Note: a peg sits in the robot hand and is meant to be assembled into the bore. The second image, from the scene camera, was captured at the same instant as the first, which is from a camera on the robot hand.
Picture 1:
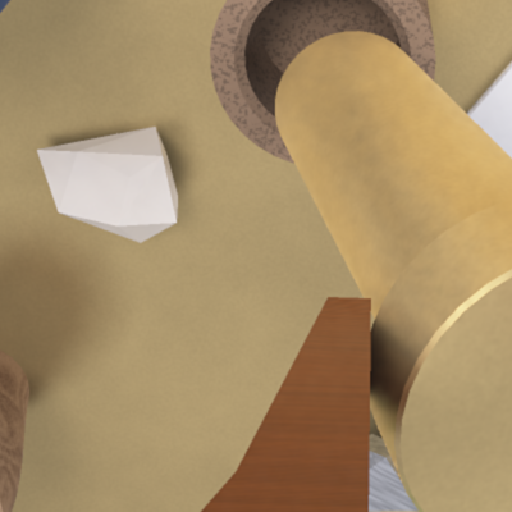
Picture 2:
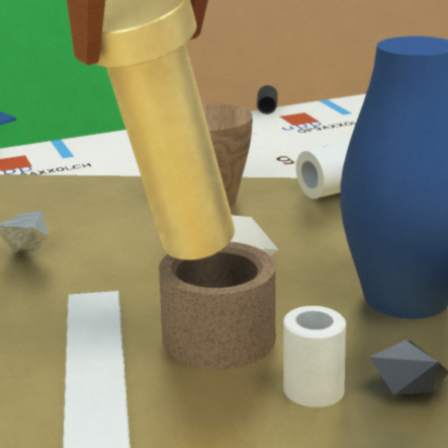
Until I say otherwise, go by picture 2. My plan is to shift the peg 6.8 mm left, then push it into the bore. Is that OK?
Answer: No. That move goes the wrong way. Tilt the peg's rear end 12° right and 11° farther from the camera, pivoting on its leading end. Move the peg 6.8 mm right. Then slide it straight in.
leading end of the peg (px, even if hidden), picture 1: (346, 101)
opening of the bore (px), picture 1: (322, 63)
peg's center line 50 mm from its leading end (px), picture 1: (422, 203)
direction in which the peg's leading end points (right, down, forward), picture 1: [-0.25, -0.38, 0.89]
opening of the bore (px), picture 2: (216, 266)
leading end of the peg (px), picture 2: (199, 239)
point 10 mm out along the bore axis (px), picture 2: (216, 244)
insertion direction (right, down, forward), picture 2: [0.05, 0.94, 0.33]
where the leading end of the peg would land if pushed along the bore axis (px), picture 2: (200, 267)
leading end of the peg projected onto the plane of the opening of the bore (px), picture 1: (348, 81)

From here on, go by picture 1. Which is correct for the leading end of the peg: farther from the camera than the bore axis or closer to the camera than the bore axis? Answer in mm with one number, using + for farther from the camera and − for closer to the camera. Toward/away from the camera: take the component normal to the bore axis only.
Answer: 3.2

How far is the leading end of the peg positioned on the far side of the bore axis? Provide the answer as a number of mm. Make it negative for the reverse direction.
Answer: 3.2
